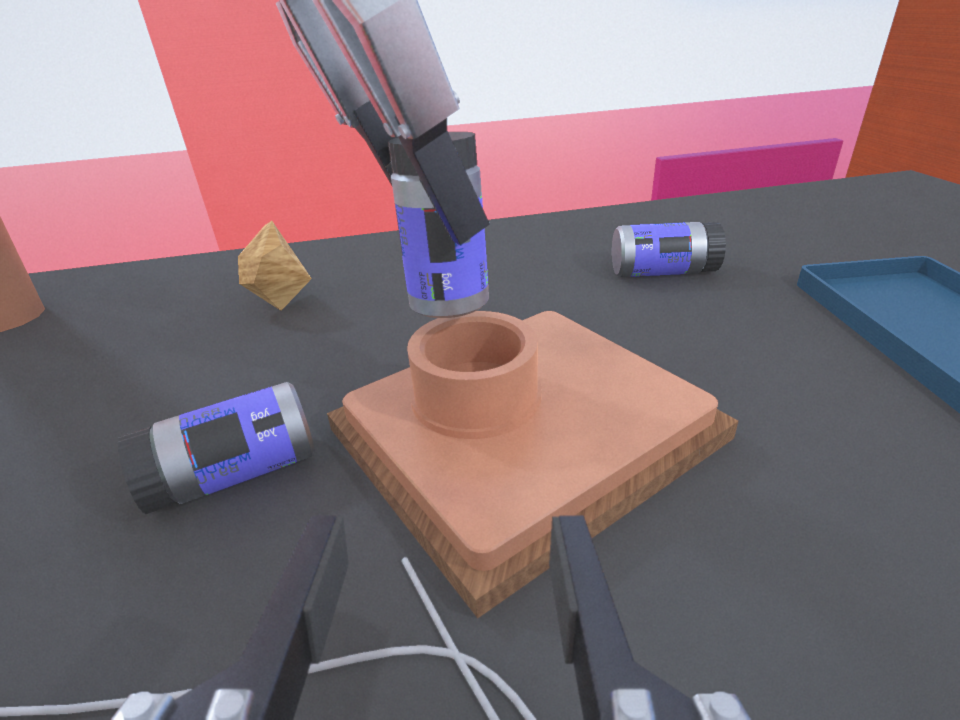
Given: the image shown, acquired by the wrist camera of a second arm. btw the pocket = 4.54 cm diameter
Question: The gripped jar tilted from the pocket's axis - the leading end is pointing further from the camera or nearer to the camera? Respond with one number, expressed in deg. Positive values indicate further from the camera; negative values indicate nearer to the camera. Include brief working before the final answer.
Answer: Leading end at [449, 303]
30 mm back along its center line: [443, 242]
If it were straight, that would be at [444, 244]
The difference has a component of 2.0 px further from the camera
At about 0.81 px/mm, that's 2.0 / 0.81 = 2.5 mm
Its back end leans asin(2.5 / 30) = 5° that way, so its leading end points nearer to the camera
Answer: -5
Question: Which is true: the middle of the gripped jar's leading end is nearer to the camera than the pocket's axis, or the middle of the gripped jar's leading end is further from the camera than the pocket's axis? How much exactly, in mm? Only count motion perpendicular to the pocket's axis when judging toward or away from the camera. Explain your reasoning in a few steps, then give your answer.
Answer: Leading end at [449, 303], pocket at [472, 342]
Gap along the axis ≈ 11.3 mm
Pushed straight in, it lands at [451, 323]
Its miss has a component of 19.9 px further from the camera
Scale that way ≈ 1.05 px/mm
Offset = 19.9 / 1.05 = 19.0 mm
Answer: further, 19.0 mm
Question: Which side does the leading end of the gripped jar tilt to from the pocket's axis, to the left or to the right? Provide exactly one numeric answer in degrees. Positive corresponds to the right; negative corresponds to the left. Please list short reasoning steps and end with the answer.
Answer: Leading end at [449, 303]
30 mm back along its center line: [443, 242]
If it were straight, that would be at [444, 244]
The difference has a component of 1.0 px to the left
At about 2.19 px/mm, that's 1.0 / 2.19 = 0.5 mm
Its back end leans asin(0.5 / 30) = 1° that way, so its leading end points to the right
Answer: +1
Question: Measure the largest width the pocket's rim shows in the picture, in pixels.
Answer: 97 px
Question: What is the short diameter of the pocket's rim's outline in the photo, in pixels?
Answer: 50 px
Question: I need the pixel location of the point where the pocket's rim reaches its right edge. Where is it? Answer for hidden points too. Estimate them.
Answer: [520, 338]
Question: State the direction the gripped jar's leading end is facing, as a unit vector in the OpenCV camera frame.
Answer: [0.07, 0.88, 0.48]
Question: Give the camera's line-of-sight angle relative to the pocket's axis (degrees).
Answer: 59°
